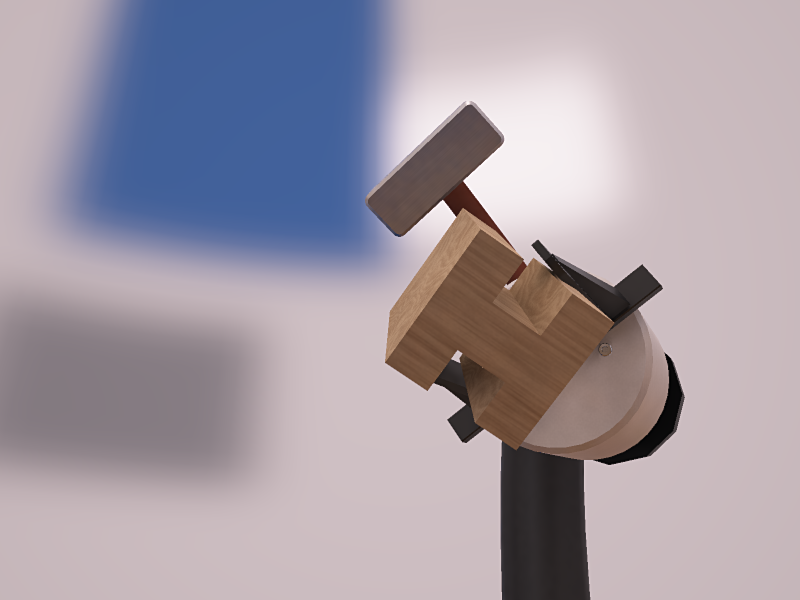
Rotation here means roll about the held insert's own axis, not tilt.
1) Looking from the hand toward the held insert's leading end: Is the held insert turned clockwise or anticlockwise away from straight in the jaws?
clockwise
